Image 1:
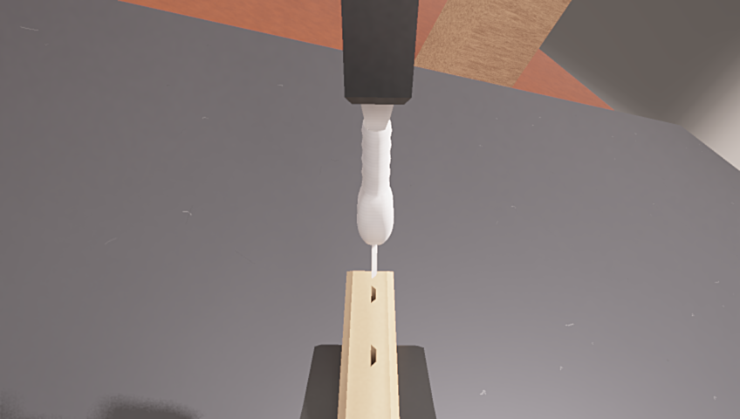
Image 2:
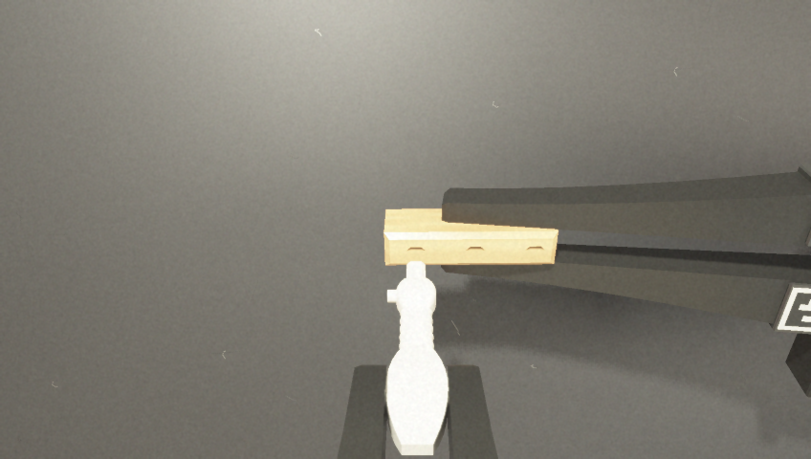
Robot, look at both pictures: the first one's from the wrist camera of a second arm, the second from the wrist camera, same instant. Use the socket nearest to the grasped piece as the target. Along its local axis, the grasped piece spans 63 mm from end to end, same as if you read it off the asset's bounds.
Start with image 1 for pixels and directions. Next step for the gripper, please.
It's lined up and straight, so slide it straight in.
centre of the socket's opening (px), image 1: (373, 294)
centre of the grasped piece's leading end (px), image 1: (374, 270)
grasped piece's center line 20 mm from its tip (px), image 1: (375, 196)
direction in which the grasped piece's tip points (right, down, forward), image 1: [-0.01, 0.81, 0.59]
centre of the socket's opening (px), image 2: (415, 249)
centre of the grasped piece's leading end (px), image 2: (415, 262)
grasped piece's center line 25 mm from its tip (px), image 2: (416, 318)
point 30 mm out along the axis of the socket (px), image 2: (416, 313)
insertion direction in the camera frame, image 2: [0.01, -0.50, 0.87]
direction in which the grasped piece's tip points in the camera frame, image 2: [0.01, -0.50, 0.87]
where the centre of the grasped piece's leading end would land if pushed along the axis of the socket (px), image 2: (415, 249)
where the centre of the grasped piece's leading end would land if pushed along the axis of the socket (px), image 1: (373, 294)
